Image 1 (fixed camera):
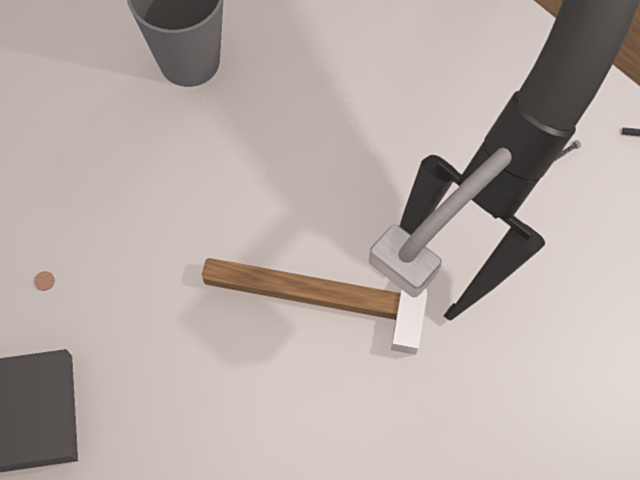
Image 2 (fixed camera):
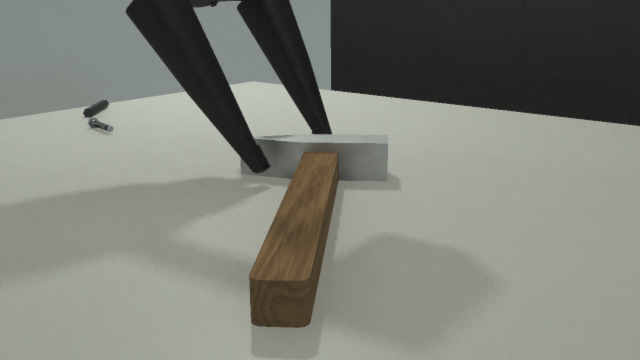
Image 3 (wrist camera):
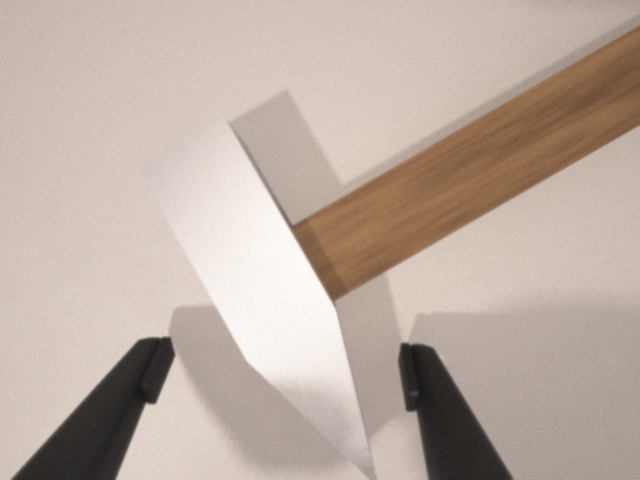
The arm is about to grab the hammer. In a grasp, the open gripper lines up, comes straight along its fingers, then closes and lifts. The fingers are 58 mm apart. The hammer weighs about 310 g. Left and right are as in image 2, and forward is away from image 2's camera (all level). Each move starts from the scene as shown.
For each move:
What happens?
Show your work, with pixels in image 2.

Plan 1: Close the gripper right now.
Open fingertips: [267, 169] and [325, 150]
Their height above the table: 8 mm
Way in: clear.
The fingers overlap it by 20 mm from their tips.
Width at the pads: 24 mm
Once gripped, the pads press on it about 15° from head-on.
Weight: about 310 g
Center of mass: [325, 162]
The pads can hold that.
Answer: It's held firmly, and lifts cleanly.

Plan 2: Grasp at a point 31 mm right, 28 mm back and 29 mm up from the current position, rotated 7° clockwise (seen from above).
Open fingertips: [316, 128] and [383, 113]
Their height above the table: 37 mm
Way in: clear.
Between the pads: nothing. They close 16 mm short of it.
Answer: The fingers miss it, and close on air.
